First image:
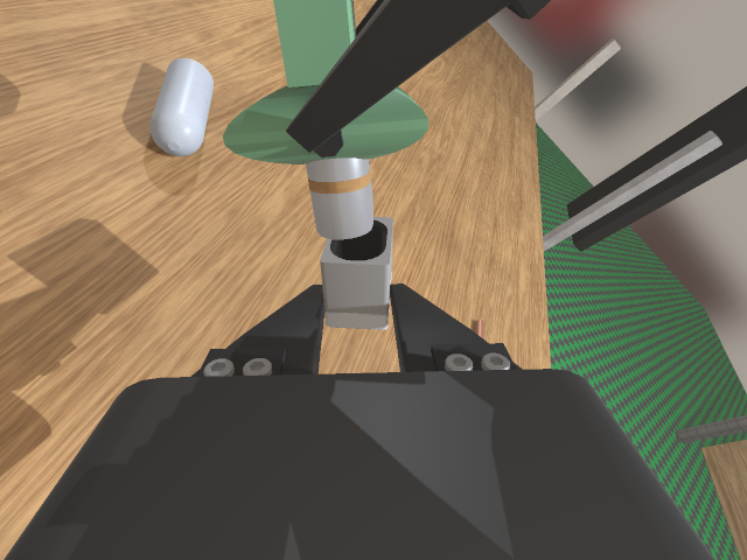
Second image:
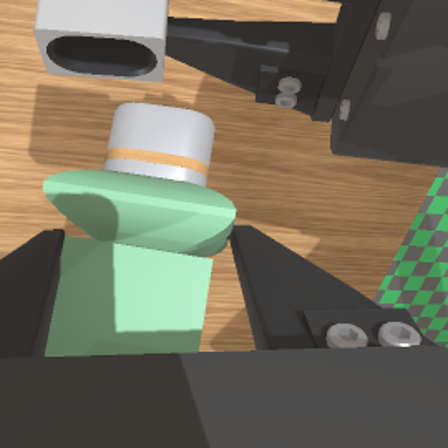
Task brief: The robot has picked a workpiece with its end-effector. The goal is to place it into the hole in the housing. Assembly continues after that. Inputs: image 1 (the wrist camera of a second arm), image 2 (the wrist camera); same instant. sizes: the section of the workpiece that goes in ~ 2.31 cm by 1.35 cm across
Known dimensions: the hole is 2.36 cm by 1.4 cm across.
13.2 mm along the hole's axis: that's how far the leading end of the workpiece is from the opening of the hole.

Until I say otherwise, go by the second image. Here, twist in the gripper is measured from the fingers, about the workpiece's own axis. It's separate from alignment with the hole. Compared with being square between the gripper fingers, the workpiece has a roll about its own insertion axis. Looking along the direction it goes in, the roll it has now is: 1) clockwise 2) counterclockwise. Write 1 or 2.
2
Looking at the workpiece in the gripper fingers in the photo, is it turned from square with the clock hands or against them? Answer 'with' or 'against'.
against
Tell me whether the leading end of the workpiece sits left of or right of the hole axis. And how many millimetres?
right, 15.7 mm
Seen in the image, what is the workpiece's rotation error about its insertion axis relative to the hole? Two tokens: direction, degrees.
anticlockwise 4.7
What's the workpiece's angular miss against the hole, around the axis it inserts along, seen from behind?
4.7 degrees counterclockwise
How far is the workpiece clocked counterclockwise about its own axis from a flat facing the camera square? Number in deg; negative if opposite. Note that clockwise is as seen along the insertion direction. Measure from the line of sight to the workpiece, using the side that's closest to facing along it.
7.5
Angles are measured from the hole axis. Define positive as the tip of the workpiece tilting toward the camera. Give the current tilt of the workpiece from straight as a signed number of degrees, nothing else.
5.5
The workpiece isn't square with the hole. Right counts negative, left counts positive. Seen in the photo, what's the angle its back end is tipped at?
5.2°
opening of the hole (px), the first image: (359, 237)
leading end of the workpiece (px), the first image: (346, 221)
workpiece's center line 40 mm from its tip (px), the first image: (323, 29)
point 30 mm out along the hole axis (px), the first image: (357, 133)
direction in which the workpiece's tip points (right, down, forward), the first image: [0.08, 0.87, 0.49]
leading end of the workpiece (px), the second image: (165, 116)
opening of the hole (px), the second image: (102, 57)
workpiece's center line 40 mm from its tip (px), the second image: (133, 291)
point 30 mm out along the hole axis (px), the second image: (88, 179)
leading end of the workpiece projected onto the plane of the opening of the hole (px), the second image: (169, 65)
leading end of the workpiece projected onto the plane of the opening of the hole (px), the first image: (348, 266)
